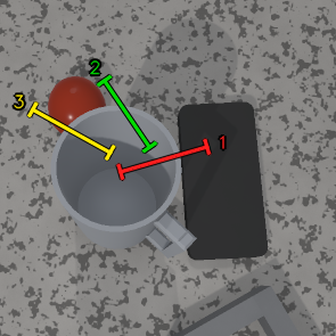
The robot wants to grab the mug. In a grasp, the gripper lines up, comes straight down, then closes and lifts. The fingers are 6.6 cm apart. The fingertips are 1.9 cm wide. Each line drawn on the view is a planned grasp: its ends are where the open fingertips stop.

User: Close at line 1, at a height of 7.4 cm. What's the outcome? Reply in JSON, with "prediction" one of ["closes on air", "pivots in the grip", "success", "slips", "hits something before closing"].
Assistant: {"prediction": "success"}
